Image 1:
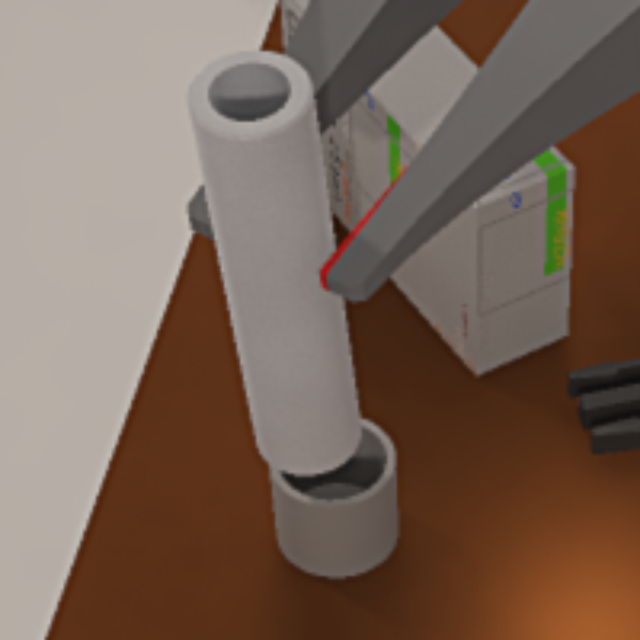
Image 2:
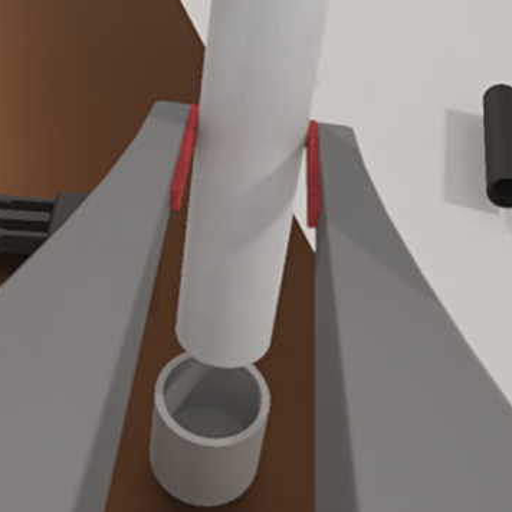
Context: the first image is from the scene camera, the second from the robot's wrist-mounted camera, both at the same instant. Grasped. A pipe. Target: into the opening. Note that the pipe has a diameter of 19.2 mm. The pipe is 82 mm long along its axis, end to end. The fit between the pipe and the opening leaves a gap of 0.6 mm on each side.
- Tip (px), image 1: x=308, y=433
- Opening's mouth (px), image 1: x=332, y=459
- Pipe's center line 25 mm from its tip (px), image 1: x=292, y=342
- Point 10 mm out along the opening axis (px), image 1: x=329, y=422
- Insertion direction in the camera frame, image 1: [-0.04, 0.59, 0.81]
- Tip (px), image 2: x=223, y=331
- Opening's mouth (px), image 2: x=212, y=394
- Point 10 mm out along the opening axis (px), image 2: x=217, y=361
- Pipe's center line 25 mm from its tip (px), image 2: x=237, y=231
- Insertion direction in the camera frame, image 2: [-0.09, 0.83, 0.54]
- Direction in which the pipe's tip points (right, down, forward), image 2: [-0.10, 0.88, 0.46]
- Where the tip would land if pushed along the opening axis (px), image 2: x=217, y=371
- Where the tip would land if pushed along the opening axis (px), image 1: x=312, y=478

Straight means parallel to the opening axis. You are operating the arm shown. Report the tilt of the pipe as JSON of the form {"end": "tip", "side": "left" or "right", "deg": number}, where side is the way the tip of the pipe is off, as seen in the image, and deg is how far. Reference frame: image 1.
{"end": "tip", "side": "right", "deg": 3}

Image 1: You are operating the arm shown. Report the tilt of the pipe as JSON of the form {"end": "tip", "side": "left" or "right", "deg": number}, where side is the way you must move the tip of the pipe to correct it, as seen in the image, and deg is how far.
{"end": "tip", "side": "left", "deg": 3}

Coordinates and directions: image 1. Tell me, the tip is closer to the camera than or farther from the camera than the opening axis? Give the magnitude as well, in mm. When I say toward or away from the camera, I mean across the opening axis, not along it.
4 mm closer

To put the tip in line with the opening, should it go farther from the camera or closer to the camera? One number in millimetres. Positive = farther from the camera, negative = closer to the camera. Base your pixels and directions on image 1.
4

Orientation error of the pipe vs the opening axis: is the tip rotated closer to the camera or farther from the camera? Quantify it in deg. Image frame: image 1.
4 degrees farther

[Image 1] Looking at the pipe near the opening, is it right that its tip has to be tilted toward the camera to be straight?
Yes

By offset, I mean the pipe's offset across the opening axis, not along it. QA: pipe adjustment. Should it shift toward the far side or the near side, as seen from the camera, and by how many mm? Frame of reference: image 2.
Near side, 6 mm

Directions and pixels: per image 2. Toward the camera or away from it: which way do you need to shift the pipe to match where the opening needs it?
Toward
